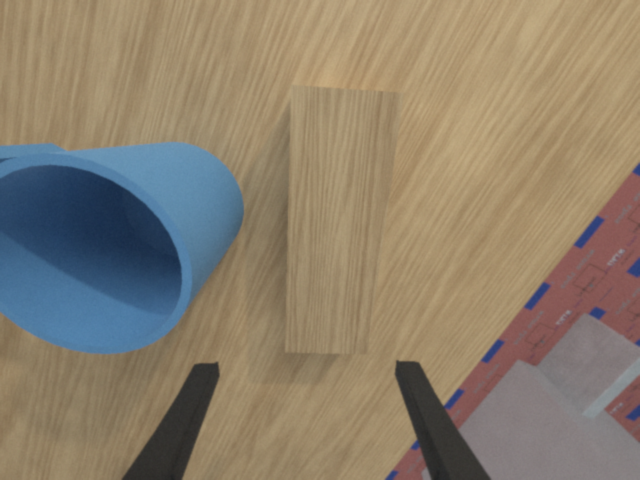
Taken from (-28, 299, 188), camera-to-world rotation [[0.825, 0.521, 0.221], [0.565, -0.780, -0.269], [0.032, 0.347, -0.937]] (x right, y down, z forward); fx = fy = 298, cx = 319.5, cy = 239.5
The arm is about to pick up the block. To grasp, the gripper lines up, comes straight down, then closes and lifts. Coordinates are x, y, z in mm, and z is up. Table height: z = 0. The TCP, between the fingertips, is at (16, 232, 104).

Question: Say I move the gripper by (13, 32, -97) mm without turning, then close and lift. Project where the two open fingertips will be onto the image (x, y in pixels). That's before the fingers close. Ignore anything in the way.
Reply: (304, 230) and (402, 230)

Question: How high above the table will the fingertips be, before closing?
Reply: 7 mm

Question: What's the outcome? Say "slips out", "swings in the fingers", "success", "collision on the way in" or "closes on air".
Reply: collision on the way in

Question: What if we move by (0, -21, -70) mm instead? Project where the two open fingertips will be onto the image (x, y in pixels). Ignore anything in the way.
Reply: (235, 303) and (341, 303)

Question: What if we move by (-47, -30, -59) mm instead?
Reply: (145, 285) and (264, 285)
